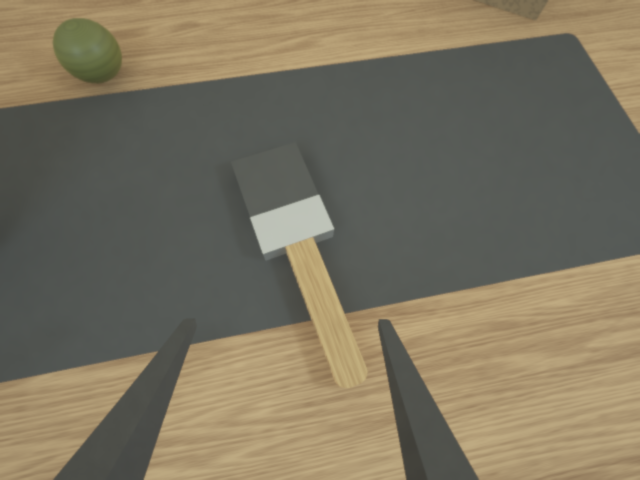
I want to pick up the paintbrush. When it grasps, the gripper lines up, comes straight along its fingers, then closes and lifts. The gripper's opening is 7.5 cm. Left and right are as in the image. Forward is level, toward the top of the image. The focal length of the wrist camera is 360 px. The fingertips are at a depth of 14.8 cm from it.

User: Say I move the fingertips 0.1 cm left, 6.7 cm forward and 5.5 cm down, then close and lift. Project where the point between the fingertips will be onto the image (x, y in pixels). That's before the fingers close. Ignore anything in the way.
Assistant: [295, 227]

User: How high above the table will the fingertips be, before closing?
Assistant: 1.3 cm

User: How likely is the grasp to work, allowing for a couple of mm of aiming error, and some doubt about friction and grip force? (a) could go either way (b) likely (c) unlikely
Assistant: c

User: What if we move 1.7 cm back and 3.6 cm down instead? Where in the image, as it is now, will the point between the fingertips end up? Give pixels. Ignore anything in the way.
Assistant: [291, 368]

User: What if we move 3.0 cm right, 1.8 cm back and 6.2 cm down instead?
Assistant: [347, 373]
